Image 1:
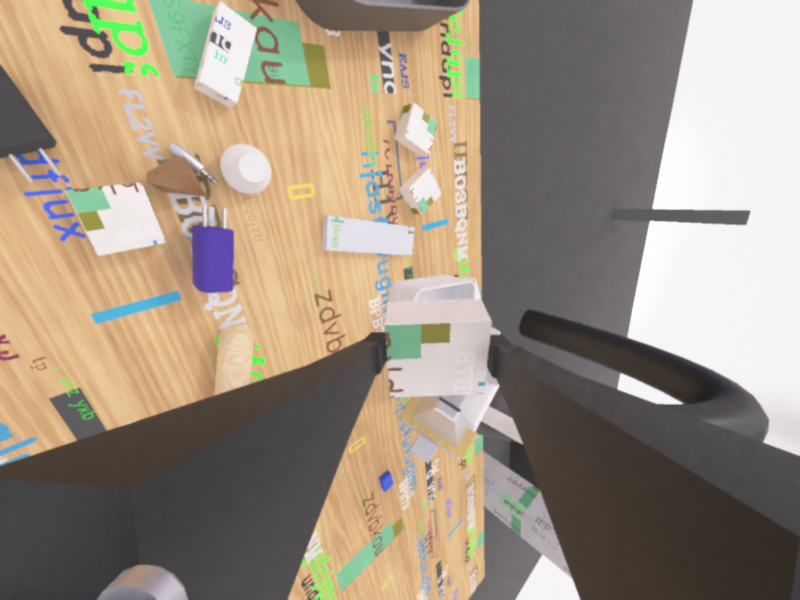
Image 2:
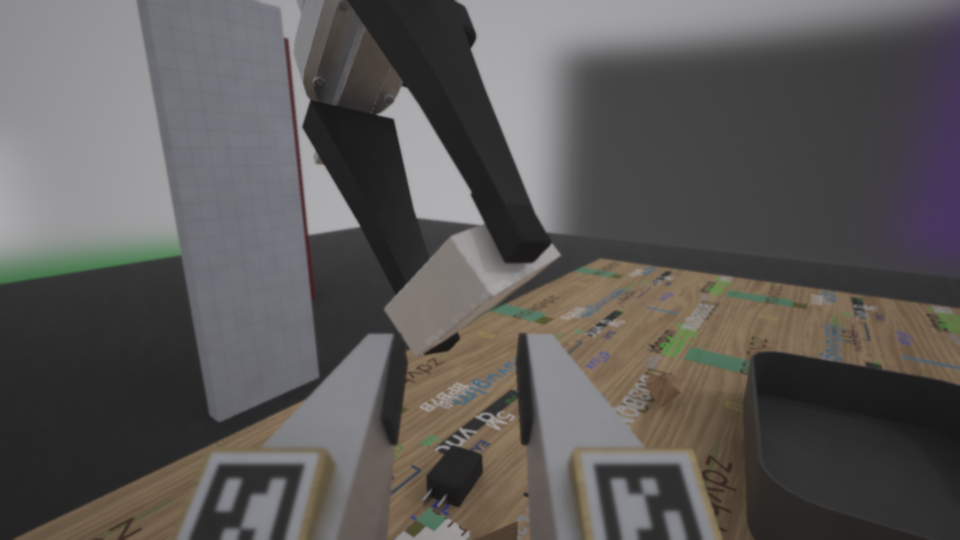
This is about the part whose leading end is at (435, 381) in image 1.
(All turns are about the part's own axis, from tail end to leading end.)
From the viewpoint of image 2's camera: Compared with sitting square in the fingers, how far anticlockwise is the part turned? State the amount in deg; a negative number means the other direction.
-6
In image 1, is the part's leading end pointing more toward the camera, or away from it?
away
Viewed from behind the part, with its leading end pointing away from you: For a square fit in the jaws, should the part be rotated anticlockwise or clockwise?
clockwise
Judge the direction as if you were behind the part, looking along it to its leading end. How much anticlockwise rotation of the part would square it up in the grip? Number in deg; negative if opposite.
-6
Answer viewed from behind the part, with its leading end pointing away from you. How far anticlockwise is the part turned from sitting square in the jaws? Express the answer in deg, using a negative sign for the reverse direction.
6
